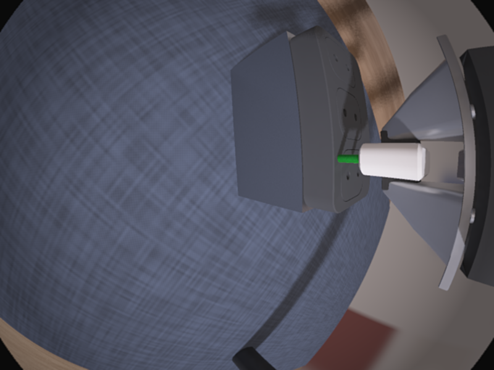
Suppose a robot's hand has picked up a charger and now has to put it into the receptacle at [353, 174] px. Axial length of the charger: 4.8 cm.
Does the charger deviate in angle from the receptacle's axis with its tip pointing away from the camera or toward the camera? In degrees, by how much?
away, 8°
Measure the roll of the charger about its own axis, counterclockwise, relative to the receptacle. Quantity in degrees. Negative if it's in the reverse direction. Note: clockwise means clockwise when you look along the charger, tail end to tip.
-2
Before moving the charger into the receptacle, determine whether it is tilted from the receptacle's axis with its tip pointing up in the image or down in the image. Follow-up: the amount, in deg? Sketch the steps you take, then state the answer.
Tip at (347, 158)
30 mm back along its center line: (394, 160)
If it were straight, that would be at (395, 160)
The difference has a component of 0.5 px down in the image
At about 1.97 px/mm, that's 0.5 / 1.97 = 0.3 mm
Its tail end leans asin(0.3 / 30) = 1° that way, so its tip points up in the image
Answer: up, 1°
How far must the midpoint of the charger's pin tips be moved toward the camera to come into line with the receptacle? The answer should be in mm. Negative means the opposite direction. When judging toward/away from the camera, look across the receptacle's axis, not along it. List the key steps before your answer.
Tip at (347, 158), receptacle at (353, 174)
Gap along the axis ≈ 1.7 mm
Pushed straight in, it lands at (345, 158)
Its miss has a component of 9.1 px toward the camera
Scale that way ≈ 0.58 px/mm
Offset = 9.1 / 0.58 = 15.7 mm
Answer: -15.7
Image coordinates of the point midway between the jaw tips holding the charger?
(385, 160)
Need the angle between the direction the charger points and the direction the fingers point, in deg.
5°
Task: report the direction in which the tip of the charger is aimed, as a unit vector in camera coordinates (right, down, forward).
[-0.45, -0.11, 0.89]
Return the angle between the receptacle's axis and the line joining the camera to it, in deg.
69°
